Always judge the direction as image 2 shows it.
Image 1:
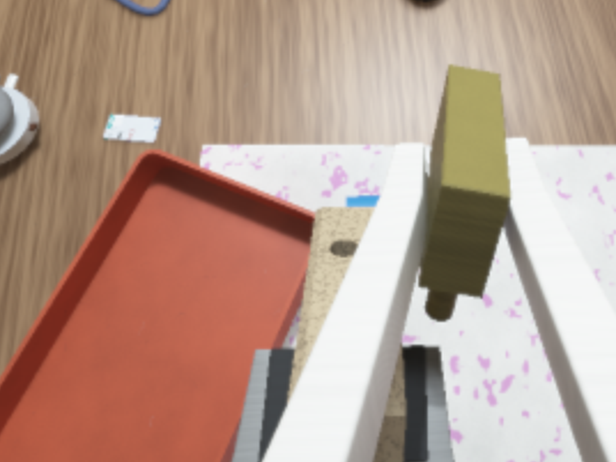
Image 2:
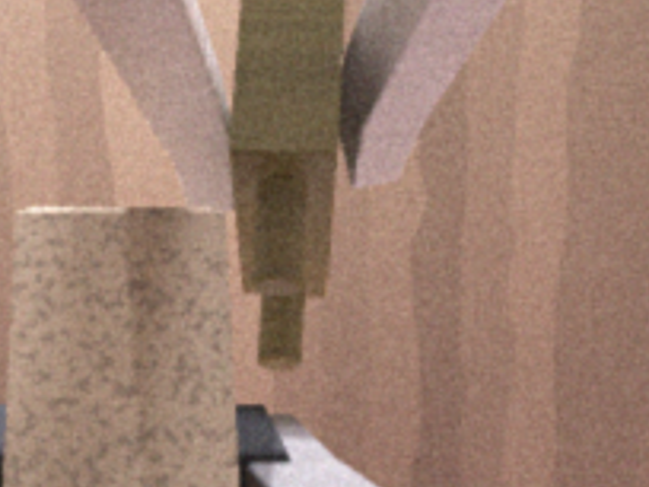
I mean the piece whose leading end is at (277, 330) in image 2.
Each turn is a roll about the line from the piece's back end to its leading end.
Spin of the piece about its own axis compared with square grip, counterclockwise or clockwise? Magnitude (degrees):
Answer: Counterclockwise, 2°
